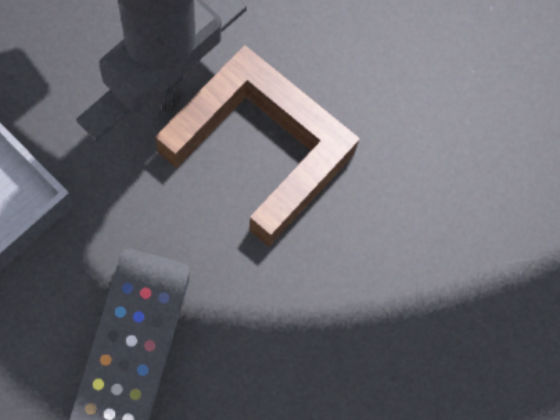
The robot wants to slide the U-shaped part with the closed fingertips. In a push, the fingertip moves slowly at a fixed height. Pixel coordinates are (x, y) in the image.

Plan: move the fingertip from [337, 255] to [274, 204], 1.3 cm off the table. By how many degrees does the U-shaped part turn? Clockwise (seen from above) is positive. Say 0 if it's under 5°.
10

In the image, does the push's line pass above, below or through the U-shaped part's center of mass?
Below it

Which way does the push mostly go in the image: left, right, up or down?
left
